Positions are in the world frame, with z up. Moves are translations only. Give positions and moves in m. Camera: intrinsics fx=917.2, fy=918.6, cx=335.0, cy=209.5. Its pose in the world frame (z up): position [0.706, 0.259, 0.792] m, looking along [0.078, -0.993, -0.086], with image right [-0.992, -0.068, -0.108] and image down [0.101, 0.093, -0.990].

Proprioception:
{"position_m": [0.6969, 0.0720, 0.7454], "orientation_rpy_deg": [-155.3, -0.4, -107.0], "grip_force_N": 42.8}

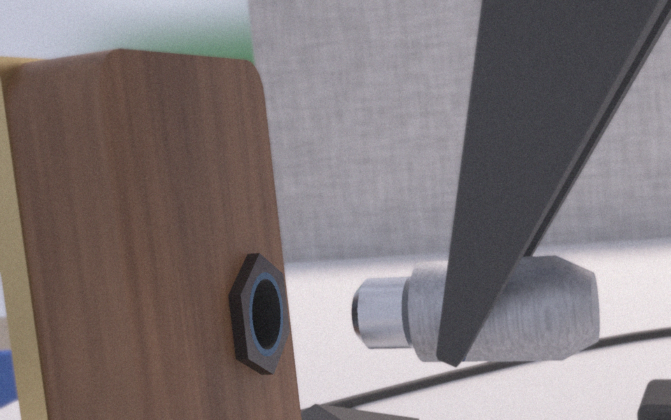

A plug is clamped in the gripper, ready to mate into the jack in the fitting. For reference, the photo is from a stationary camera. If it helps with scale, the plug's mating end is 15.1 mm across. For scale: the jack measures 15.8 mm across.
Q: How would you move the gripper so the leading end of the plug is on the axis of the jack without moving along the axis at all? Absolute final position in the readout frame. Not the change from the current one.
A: [0.6967, 0.0714, 0.7460]
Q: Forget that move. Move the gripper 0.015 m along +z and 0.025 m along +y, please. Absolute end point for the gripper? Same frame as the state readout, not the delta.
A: [0.6969, 0.0970, 0.7604]
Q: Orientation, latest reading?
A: [-155.3, -0.4, -107.0]
